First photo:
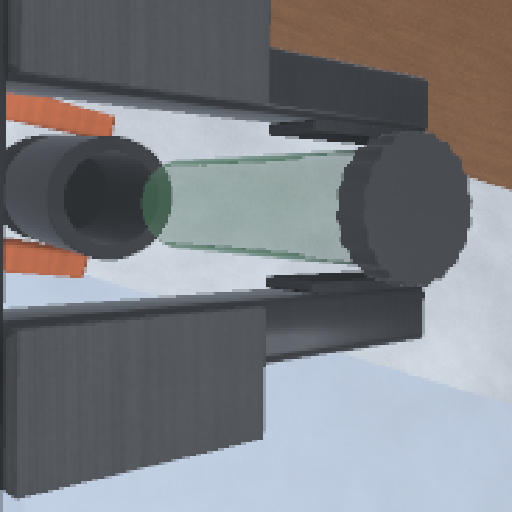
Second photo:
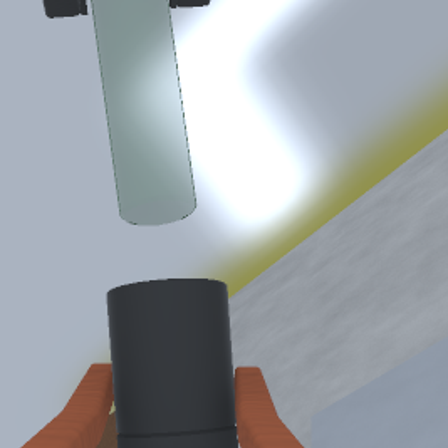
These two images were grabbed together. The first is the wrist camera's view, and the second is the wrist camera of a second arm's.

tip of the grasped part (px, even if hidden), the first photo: (182, 204)
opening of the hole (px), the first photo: (113, 198)
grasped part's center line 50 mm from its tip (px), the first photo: (301, 206)
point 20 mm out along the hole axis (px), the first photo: (143, 203)
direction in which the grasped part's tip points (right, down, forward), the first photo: [-0.73, -0.02, 0.68]
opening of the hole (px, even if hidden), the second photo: (166, 289)
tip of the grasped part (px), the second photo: (158, 213)
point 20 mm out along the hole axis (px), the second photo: (161, 218)
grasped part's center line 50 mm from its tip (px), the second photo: (136, 49)
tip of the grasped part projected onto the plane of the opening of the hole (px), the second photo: (164, 294)
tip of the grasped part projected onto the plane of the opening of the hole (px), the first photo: (143, 198)

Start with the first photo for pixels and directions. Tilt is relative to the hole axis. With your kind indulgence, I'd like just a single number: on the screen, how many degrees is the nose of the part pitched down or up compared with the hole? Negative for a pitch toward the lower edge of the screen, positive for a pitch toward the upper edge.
-4°

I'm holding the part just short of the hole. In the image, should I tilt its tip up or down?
Up

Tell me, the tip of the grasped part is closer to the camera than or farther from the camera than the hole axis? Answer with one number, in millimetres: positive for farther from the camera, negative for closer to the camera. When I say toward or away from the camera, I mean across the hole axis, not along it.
+8.4

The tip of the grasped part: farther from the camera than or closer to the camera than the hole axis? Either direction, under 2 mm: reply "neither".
farther

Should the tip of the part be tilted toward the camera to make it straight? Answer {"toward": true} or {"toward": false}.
{"toward": false}

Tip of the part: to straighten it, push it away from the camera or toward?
Away

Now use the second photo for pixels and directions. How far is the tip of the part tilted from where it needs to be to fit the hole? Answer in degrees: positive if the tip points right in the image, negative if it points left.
+4°

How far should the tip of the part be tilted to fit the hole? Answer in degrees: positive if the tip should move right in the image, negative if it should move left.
-4°
